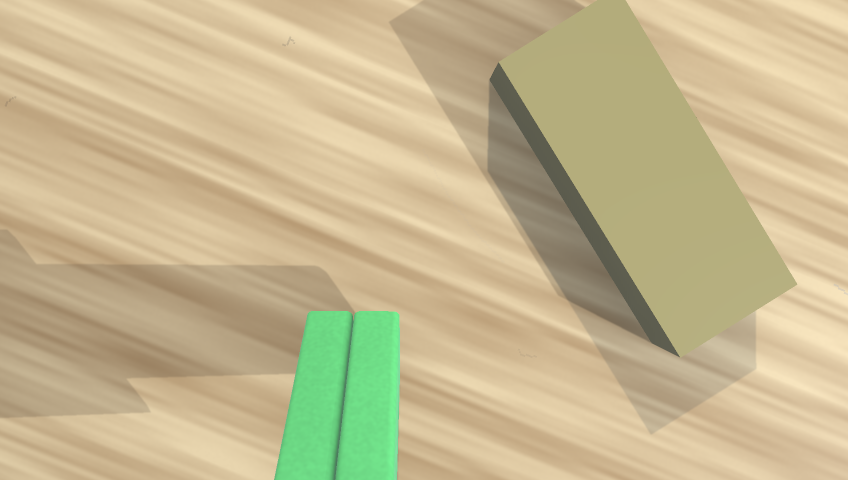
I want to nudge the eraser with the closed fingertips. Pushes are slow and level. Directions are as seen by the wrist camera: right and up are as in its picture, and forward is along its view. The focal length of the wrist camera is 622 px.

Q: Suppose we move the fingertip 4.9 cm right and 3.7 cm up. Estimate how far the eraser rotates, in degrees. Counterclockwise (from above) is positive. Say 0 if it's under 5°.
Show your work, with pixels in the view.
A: The push goes from (355, 341) to (637, 129).
In the view, it goes mostly right.
The center of mass is at (635, 177).
The push's line passes above the center of mass.
Pushing right, above the center of mass, turns it clockwise.
Answer: -32
